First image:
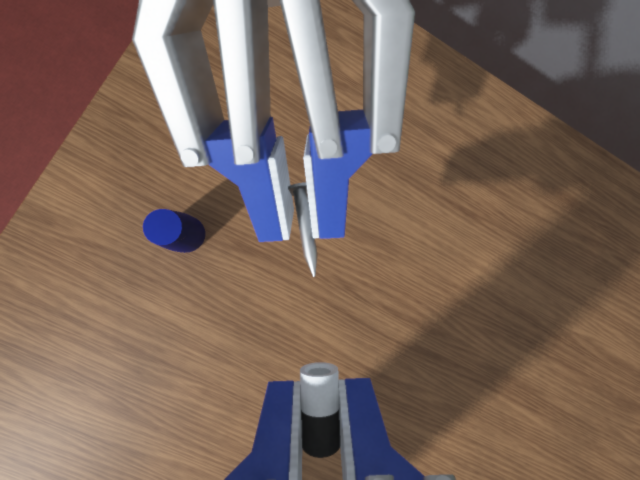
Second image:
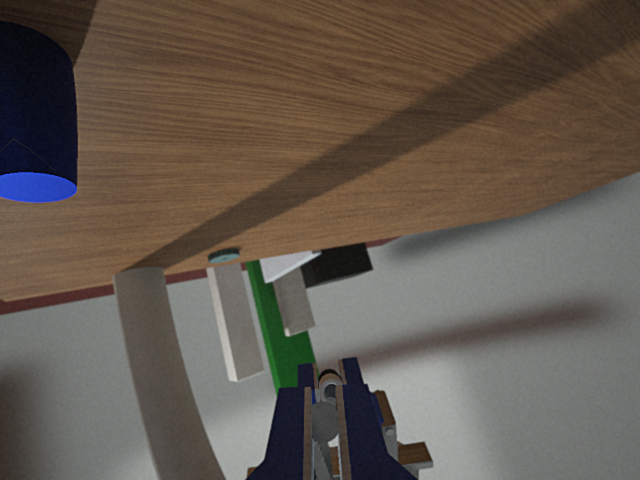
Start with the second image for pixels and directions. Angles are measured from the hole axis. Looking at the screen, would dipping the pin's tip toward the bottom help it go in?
No
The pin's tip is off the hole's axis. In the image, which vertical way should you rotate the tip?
Up
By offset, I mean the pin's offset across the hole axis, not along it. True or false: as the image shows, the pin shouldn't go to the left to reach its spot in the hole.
True
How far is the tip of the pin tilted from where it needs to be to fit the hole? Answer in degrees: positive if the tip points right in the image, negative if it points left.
+9°
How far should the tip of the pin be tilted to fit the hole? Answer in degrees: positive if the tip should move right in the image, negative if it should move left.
-9°
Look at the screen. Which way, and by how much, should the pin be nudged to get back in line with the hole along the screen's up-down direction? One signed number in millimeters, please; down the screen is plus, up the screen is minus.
+5.1 mm
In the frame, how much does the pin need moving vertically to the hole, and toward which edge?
5.1 mm, toward the bottom edge
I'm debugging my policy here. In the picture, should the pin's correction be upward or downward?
Downward
